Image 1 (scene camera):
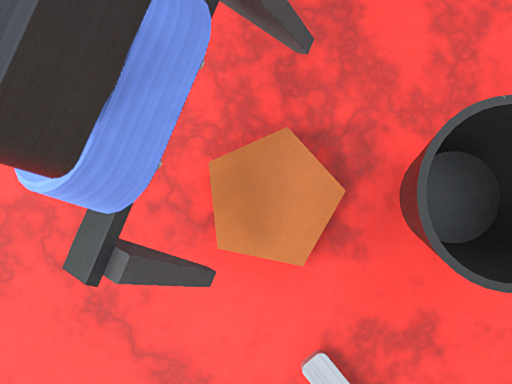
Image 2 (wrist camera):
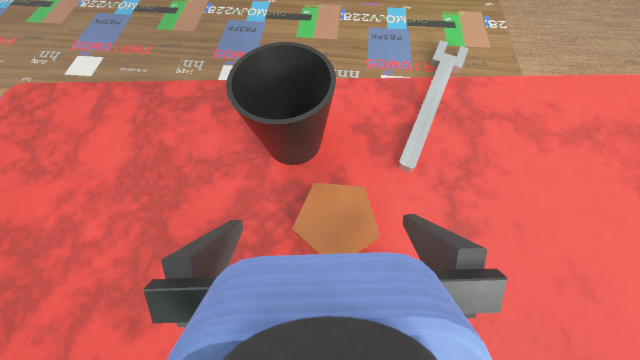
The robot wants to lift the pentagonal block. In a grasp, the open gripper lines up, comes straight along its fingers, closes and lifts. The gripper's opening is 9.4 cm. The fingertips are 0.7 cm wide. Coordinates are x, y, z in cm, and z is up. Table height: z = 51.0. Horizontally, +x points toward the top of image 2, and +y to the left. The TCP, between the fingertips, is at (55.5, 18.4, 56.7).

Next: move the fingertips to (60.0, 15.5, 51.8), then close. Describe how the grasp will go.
It slips out of the fingers as they lift.

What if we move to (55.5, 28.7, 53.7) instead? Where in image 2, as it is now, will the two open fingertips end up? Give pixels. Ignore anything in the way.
(110, 235) and (243, 231)

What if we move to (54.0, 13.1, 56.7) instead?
(333, 251) and (501, 246)
